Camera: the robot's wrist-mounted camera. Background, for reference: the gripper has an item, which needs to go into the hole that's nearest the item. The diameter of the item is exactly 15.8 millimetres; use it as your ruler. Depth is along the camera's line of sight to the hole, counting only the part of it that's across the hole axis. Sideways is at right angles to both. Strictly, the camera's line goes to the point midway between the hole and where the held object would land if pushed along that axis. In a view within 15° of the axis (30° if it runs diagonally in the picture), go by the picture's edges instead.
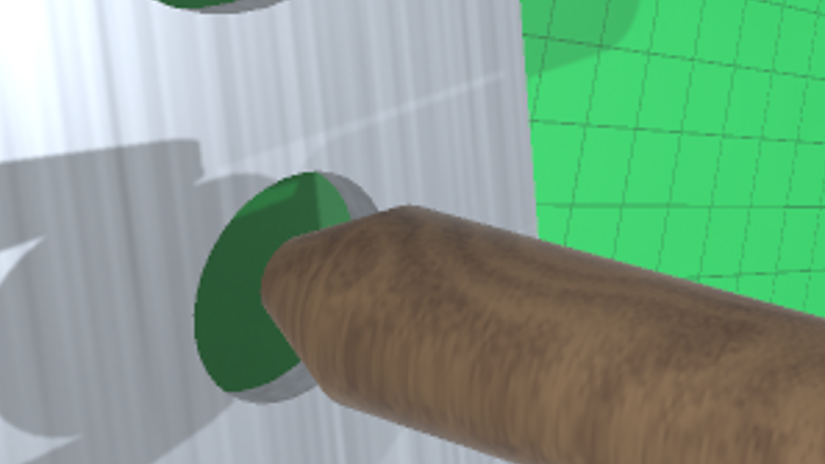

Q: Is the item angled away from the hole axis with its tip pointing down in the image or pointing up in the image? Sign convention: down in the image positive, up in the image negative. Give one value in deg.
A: -1
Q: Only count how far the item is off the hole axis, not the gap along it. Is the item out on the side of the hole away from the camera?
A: No
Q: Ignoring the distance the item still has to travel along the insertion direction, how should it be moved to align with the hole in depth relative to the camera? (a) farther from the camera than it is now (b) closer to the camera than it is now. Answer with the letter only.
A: a
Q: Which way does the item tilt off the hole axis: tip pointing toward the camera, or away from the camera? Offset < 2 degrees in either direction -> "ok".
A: toward
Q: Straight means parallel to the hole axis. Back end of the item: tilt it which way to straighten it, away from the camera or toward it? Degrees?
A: Toward the camera, 10°
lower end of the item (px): [290, 275]
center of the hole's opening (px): [296, 286]
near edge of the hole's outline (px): [206, 260]
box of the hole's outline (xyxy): [193, 171, 387, 403]
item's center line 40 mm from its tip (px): [726, 409]
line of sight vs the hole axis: 42 degrees
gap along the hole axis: 4.2 mm
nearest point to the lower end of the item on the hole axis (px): [330, 296]
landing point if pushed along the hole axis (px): [256, 265]
